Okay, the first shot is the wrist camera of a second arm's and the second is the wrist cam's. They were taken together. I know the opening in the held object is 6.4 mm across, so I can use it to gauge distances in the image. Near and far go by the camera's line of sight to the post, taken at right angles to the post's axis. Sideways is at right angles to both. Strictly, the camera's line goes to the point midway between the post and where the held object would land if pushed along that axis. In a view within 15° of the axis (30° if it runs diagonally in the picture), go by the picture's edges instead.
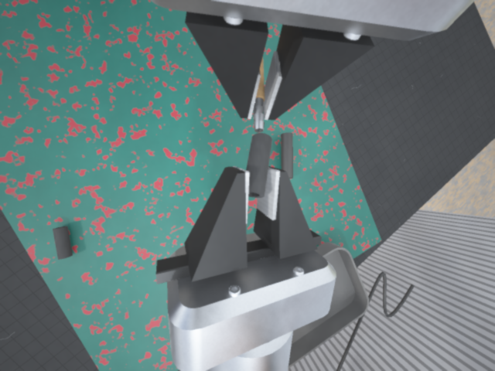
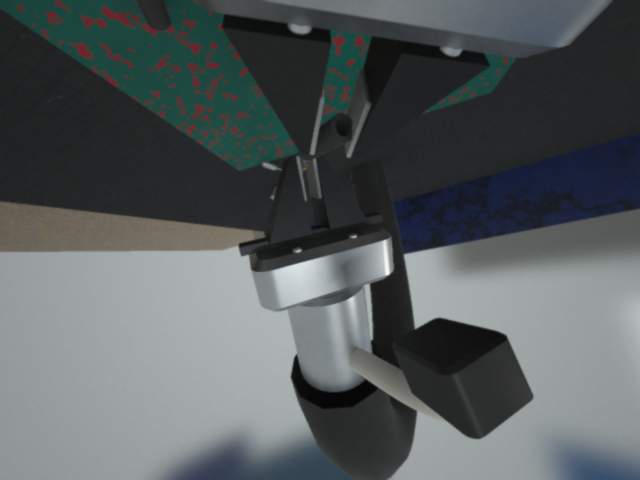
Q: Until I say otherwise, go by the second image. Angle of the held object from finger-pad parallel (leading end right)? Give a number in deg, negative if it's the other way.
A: -19
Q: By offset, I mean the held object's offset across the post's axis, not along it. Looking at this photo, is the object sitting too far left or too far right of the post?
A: It's sitting too far left.
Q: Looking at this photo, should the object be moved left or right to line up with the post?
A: It should be moved right.
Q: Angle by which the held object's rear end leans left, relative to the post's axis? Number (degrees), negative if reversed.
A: -14
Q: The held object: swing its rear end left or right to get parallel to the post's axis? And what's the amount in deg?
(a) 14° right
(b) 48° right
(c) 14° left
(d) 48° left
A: c
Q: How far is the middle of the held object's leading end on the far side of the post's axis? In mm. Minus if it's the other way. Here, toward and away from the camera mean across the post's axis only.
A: -0.8
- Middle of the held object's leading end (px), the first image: [262, 138]
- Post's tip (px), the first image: [259, 130]
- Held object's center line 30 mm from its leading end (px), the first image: [253, 192]
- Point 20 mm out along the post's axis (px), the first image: [260, 166]
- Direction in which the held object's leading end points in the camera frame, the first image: [0.17, -0.94, 0.30]
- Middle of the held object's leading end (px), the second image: [307, 149]
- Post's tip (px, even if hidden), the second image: [308, 153]
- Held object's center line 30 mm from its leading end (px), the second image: [341, 129]
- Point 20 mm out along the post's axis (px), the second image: [318, 136]
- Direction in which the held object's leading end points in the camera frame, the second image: [-0.46, -0.09, 0.88]
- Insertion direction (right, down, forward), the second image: [-0.24, -0.01, 0.97]
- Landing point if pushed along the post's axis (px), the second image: [305, 152]
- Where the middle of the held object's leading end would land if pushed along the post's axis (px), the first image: [261, 130]
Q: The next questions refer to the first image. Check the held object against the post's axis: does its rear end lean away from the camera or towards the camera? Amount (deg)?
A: Towards, 10°
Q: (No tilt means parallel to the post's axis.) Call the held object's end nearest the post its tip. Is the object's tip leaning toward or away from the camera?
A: It's leaning away from the camera.
